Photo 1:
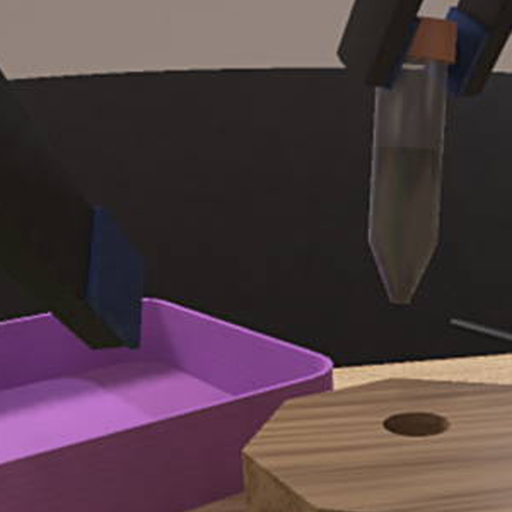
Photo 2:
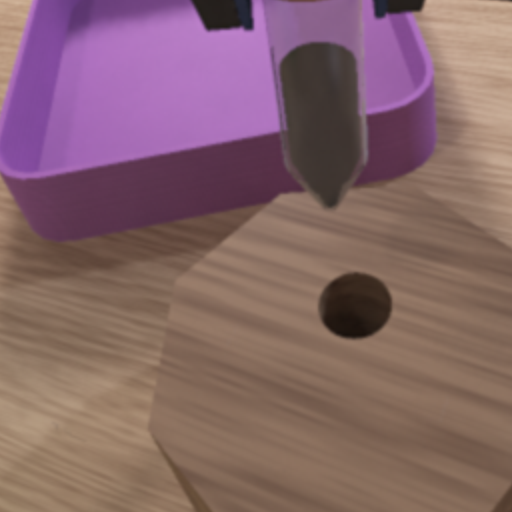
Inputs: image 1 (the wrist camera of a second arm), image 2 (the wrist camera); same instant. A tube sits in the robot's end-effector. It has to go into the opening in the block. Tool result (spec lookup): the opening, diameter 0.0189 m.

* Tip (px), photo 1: (399, 302)
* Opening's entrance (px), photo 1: (416, 424)
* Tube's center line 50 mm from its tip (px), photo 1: (409, 115)
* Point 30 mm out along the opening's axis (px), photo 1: (417, 319)
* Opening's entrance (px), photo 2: (355, 304)
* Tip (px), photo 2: (330, 203)
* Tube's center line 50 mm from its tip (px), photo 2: (314, 31)
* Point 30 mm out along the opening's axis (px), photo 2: (342, 231)
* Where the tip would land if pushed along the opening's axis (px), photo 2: (345, 287)
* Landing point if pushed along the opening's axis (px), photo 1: (399, 420)

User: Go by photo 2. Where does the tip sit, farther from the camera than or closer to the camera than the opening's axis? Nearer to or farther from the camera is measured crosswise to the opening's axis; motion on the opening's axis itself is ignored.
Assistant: Farther

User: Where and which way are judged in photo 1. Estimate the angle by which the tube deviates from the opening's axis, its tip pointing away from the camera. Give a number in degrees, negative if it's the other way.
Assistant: -2
